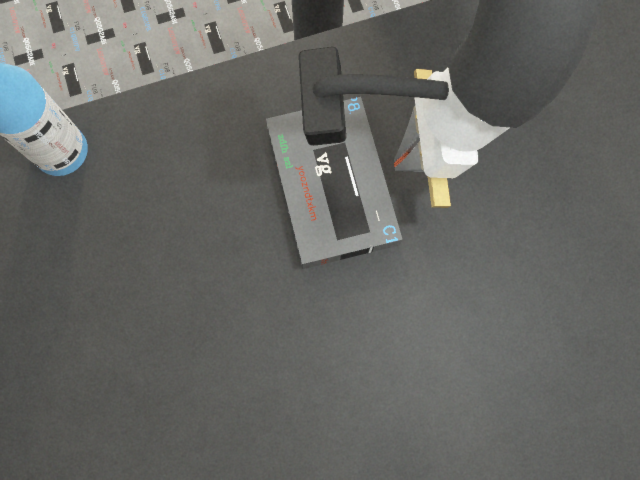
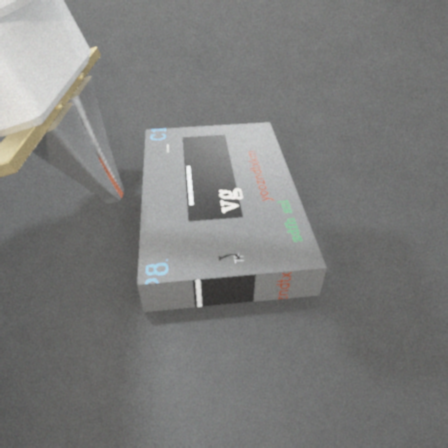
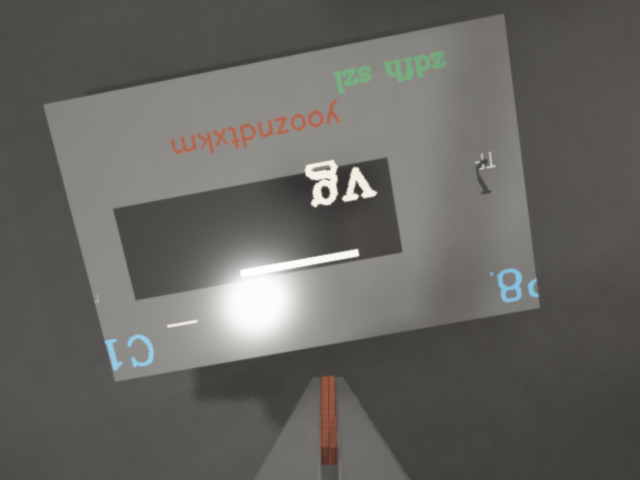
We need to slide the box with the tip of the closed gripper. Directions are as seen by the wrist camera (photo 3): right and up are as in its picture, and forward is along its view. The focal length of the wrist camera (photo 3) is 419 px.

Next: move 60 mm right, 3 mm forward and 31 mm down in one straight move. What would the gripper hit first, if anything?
Nothing

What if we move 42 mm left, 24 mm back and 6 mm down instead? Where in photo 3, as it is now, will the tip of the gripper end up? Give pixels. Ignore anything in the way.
(193, 431)

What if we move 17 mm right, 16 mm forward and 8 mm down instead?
(369, 390)
